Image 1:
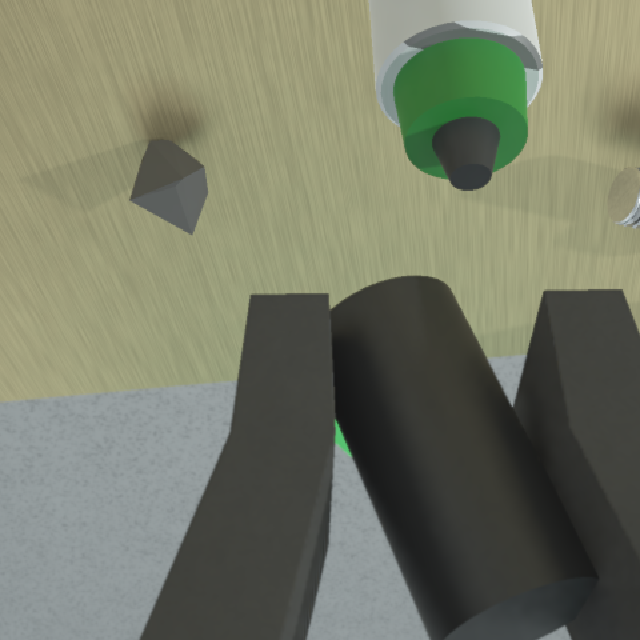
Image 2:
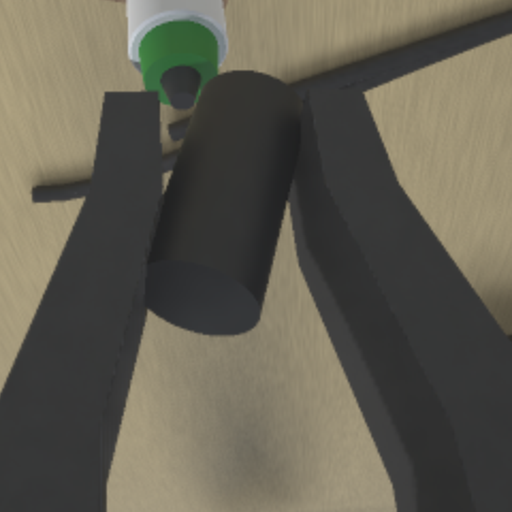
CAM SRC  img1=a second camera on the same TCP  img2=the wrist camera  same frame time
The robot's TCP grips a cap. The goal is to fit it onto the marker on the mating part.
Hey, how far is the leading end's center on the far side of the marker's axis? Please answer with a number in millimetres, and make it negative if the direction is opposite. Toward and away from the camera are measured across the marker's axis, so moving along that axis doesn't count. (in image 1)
9
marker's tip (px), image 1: (470, 177)
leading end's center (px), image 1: (380, 324)
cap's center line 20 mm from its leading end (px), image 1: (448, 468)
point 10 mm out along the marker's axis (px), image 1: (479, 247)
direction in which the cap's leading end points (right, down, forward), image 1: [-0.32, -0.79, 0.52]
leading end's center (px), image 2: (251, 109)
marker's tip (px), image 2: (182, 101)
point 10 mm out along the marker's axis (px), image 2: (185, 140)
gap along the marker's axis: 13 mm
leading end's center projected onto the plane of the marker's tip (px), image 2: (243, 57)
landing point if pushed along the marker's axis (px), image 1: (374, 236)

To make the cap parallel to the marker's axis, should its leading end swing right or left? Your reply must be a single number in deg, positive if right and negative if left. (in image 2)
-18.2

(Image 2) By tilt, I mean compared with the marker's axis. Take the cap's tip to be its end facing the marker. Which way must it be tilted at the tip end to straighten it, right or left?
left
